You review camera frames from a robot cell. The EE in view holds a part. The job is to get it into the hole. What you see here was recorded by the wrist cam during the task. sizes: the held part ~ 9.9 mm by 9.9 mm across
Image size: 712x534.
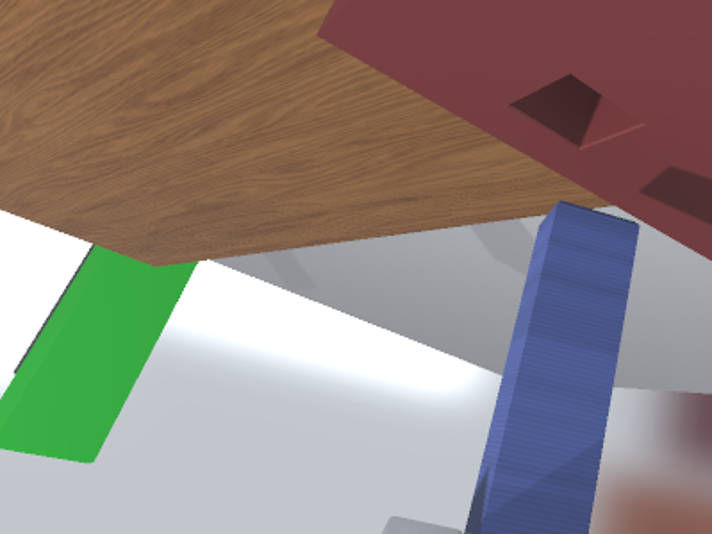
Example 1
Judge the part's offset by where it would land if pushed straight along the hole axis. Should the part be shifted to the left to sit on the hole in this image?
Yes
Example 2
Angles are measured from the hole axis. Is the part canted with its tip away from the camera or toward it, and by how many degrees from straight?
Tip toward the camera, 3°
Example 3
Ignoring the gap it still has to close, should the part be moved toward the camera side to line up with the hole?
Yes
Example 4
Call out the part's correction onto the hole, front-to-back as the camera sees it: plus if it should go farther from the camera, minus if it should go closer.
-7.6 mm
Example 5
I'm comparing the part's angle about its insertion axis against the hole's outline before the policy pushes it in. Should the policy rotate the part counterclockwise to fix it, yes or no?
No.
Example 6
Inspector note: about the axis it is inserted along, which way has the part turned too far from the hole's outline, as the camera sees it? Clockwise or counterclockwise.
counterclockwise
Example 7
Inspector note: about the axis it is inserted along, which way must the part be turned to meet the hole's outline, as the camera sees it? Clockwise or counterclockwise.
clockwise
